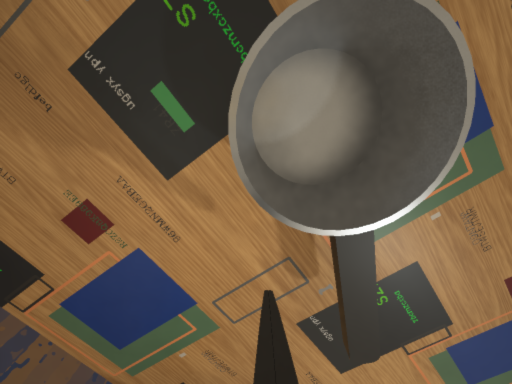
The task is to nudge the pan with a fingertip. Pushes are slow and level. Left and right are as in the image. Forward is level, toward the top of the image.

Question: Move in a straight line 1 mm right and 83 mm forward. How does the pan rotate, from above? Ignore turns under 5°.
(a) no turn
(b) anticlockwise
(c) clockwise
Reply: c

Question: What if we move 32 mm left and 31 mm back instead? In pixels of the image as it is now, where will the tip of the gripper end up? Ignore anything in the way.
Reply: [221, 331]

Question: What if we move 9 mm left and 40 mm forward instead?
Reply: [253, 241]
